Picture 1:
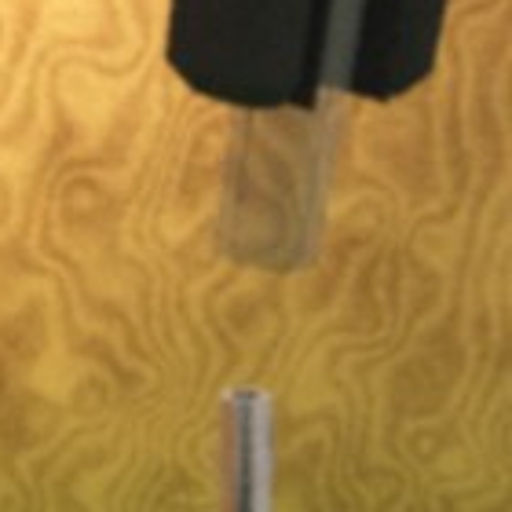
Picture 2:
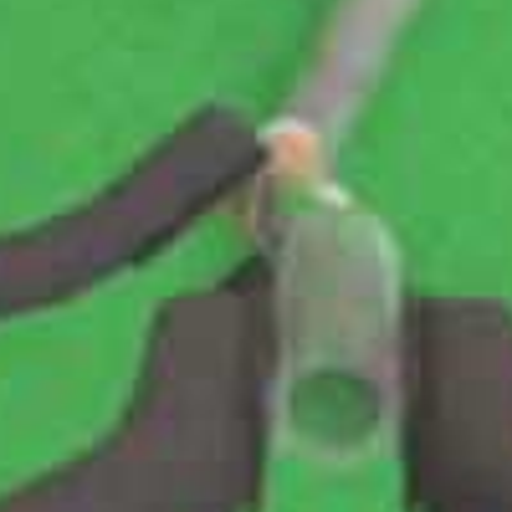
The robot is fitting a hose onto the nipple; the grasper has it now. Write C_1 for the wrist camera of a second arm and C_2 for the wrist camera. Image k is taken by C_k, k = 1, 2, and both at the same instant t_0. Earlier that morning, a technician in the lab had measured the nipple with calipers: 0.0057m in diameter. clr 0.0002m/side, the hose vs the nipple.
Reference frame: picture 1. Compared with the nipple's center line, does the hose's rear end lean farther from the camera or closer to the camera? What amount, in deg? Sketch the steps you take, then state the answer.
If it were straight, the hose would be seen about 83° from end-on
It's seen about 74° from end-on
Its rear end leans 83 - 74 = 9° closer to the camera, so its leading end points farther from the camera
Final answer: 9° closer
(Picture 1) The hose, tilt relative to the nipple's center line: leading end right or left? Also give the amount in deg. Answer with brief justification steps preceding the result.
Leading end at [266, 255]
10 mm back along its center line: [284, 134]
If it were straight, that would be at [267, 130]
The difference has a component of 16.5 px right
At about 12.12 px/mm, that's 16.5 / 12.12 = 1.4 mm
Its rear end leans asin(1.4 / 10) = 8° that way, so its leading end points left
Final answer: 8° left
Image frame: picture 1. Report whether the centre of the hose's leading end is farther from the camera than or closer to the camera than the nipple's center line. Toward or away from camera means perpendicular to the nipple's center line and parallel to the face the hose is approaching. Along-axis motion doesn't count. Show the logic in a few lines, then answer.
Leading end at [266, 255], nipple at [245, 394]
Gap along the axis ≈ 11.3 mm
Pushed straight on, it lands at [264, 386]
Its miss has a component of 8.7 px farther from the camera
Scale that way ≈ 2.55 px/mm
Offset = 8.7 / 2.55 = 3.4 mm
Final answer: farther
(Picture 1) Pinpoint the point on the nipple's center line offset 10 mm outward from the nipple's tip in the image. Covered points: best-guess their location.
[246, 277]
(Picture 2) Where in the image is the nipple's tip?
[289, 245]
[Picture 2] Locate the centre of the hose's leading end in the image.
[337, 259]
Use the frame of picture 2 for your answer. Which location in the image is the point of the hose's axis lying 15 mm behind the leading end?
[336, 341]
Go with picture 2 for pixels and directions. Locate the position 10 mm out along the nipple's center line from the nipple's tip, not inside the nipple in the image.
[290, 267]
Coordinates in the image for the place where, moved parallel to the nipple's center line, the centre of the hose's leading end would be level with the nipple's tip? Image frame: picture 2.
[333, 235]
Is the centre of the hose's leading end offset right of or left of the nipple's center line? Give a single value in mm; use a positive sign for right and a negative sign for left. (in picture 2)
3.7
